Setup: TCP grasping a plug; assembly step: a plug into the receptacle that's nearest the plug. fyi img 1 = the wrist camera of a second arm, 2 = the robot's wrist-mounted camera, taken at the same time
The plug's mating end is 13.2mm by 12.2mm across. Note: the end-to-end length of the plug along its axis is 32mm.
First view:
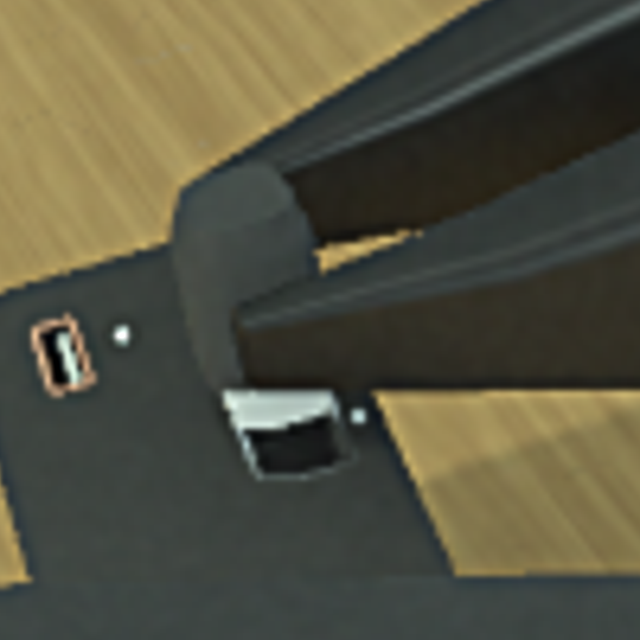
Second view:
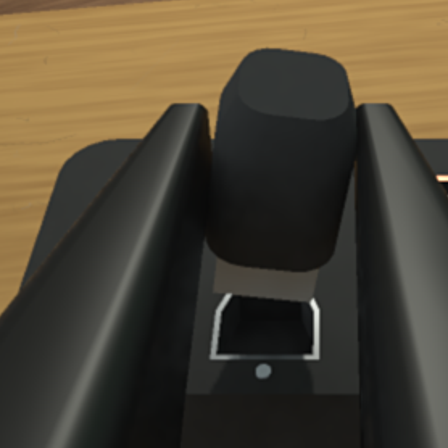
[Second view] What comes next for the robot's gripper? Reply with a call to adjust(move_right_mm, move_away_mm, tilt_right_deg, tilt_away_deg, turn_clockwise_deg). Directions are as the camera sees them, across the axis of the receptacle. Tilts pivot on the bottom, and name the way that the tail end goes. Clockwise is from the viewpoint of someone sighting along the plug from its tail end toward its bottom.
adjust(-0.1, -2.1, -9, 1, 0)
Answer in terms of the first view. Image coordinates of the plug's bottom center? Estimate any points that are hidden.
(272, 396)
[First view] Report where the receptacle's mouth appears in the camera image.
(295, 437)
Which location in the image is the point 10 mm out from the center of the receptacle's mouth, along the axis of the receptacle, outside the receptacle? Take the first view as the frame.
(286, 387)
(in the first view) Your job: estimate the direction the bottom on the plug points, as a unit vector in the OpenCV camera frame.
[0.08, 0.77, 0.63]
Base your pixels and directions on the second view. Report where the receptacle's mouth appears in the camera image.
(267, 318)
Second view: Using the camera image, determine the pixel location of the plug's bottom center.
(264, 263)
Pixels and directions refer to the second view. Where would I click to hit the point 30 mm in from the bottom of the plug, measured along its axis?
(292, 95)
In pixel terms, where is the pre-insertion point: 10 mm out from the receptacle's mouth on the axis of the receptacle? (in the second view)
(264, 271)
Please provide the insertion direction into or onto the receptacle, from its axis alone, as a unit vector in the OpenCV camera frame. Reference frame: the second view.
[0.00, 0.80, 0.59]
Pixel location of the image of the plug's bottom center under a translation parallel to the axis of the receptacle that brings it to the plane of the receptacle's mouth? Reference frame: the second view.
(267, 307)
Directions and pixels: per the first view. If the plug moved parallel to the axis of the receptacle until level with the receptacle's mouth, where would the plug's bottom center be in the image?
(280, 442)
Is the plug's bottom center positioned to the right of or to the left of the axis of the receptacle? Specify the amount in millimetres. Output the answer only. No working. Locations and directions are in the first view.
left, 2 mm
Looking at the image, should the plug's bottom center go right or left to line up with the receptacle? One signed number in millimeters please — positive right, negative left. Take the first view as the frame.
2
